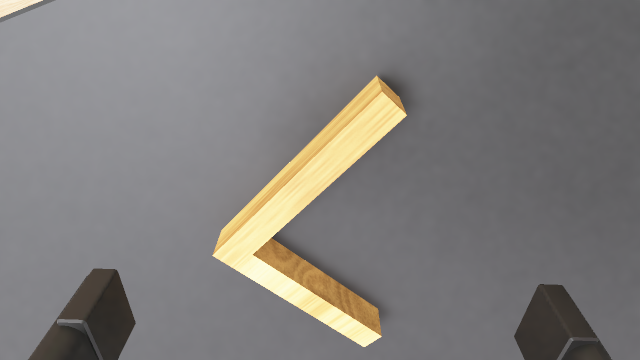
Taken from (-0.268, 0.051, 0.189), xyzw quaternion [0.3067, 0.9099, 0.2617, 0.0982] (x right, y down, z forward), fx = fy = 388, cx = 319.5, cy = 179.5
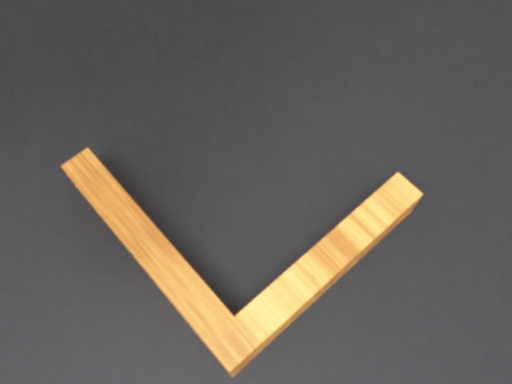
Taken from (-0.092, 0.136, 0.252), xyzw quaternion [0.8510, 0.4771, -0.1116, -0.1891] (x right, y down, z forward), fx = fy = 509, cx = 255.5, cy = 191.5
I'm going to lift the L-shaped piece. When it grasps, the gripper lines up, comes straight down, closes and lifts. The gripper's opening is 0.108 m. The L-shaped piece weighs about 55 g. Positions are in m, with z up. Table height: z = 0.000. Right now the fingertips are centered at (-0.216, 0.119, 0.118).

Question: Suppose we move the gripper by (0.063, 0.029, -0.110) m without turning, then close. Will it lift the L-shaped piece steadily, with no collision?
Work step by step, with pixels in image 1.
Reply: Open fingertips: (181, 220) and (362, 226)
Their height above the table: 0.007 m
Way in: clear.
The fingers overlap it by 0.016 m from their tips.
Width at the pads: 0.035 m
Once gripped, the pads press on it head-on.
Weight: about 55 g
Center of mass: (306, 236), 0.034 m horizontally from the middle of where it's gripped
The pads can hold that.
Answer: Yes.
